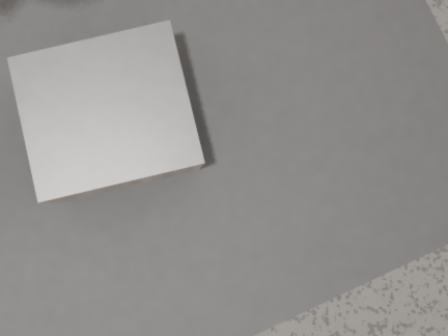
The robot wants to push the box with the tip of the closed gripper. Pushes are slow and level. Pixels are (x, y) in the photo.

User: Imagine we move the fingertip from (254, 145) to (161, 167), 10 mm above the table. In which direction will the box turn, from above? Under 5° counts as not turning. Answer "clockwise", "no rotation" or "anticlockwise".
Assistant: clockwise
